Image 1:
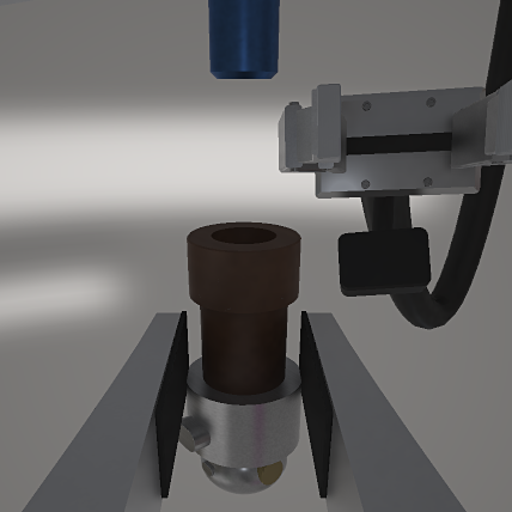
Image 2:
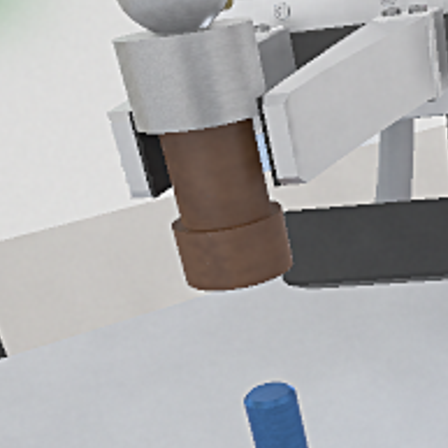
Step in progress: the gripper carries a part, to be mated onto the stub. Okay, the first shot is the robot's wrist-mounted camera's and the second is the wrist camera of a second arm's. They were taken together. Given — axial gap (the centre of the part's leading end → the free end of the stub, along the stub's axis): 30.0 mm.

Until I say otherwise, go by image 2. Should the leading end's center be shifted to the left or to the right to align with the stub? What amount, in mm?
0 mm
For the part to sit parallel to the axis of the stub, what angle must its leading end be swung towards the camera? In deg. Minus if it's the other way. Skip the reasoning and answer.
0
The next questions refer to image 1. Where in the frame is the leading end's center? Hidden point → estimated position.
(243, 235)
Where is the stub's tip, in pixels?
(243, 78)
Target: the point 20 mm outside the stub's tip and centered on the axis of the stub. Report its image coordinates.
(243, 186)
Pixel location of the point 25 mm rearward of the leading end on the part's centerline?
(243, 342)
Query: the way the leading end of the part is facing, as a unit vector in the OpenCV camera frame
[0.00, -0.91, -0.41]
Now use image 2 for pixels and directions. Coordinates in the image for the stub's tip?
(268, 391)
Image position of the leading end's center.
(240, 272)
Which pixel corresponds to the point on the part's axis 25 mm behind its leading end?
(213, 157)
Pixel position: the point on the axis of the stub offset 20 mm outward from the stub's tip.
(250, 313)
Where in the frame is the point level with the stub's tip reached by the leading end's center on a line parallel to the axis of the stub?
(268, 391)
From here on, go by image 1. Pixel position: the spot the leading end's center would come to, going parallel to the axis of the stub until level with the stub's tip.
(243, 78)
